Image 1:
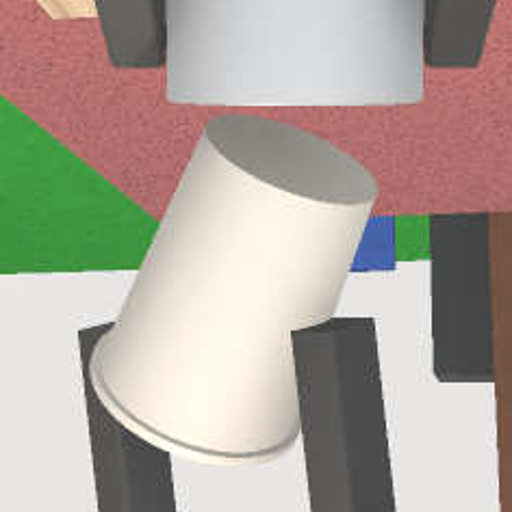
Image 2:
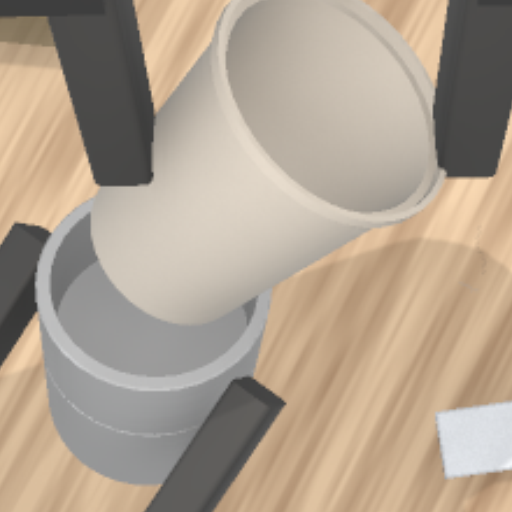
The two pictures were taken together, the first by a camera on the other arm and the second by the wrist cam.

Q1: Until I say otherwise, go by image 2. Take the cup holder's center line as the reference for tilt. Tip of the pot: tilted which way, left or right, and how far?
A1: 26° to the left
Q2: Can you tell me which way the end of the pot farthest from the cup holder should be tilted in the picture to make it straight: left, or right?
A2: Left
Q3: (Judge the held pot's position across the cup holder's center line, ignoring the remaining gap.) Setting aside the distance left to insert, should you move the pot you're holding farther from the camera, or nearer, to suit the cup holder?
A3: Nearer
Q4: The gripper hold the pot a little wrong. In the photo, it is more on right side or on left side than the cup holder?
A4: Right side
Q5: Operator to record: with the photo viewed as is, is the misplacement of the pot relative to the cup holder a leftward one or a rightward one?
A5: Rightward
